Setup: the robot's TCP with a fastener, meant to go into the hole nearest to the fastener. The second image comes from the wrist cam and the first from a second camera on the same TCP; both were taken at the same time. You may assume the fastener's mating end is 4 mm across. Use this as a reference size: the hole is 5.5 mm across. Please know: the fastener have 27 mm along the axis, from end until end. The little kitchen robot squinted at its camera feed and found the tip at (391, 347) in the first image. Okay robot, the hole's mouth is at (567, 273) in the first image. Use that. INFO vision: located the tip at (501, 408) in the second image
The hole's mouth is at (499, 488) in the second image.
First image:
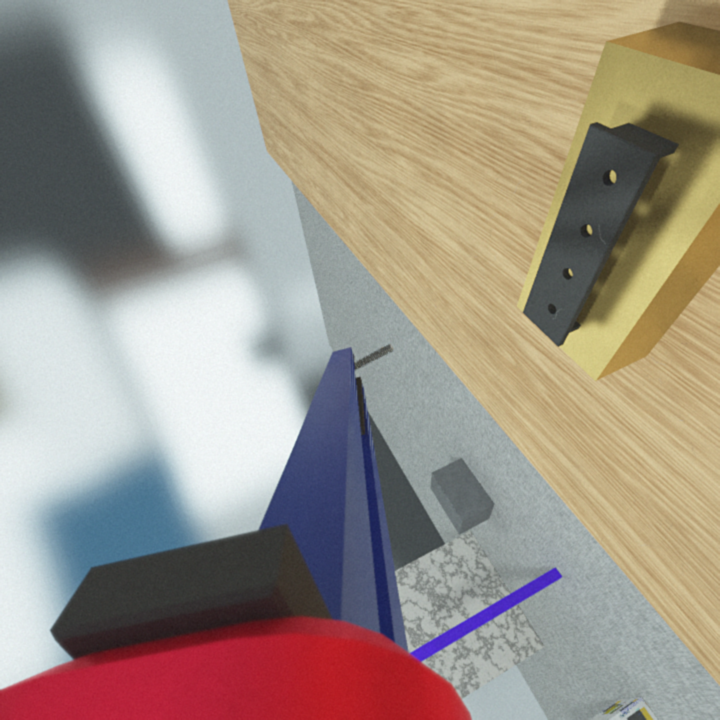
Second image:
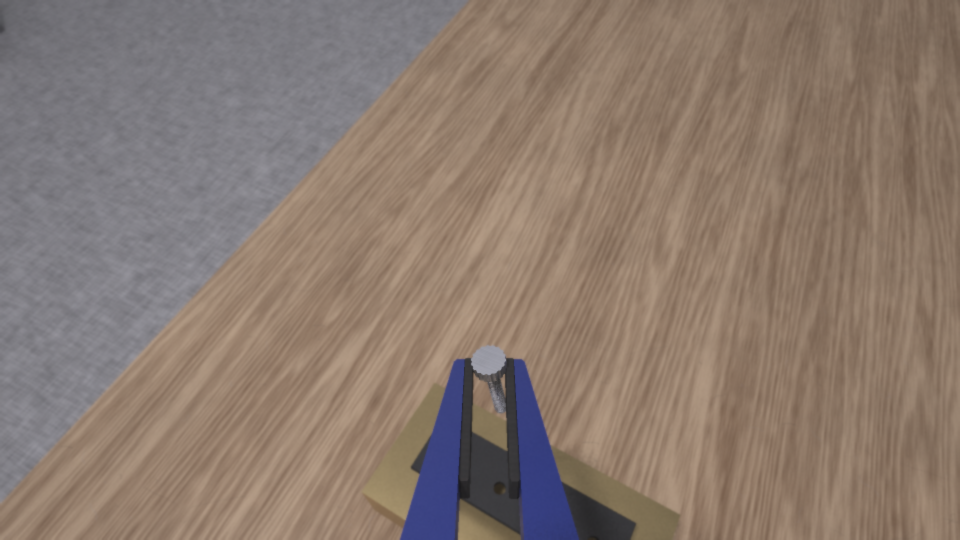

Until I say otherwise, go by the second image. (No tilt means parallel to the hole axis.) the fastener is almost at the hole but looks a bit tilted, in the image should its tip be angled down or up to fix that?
its tip should be angled up.
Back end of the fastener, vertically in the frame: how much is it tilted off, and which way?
6°, up
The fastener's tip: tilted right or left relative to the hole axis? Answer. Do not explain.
right
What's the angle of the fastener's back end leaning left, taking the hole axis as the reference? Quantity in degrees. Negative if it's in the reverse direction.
+8
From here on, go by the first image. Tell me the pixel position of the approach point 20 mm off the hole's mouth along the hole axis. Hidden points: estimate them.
(530, 288)
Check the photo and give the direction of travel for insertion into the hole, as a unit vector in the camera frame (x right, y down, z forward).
[0.91, -0.37, 0.20]
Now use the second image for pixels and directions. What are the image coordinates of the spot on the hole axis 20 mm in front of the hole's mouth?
(500, 474)
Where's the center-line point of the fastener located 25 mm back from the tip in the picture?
(489, 363)
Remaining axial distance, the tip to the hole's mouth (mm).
88.7 mm
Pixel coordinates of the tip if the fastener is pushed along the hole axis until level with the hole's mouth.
(497, 487)
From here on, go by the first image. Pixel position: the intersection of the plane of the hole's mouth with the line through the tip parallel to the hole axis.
(566, 275)
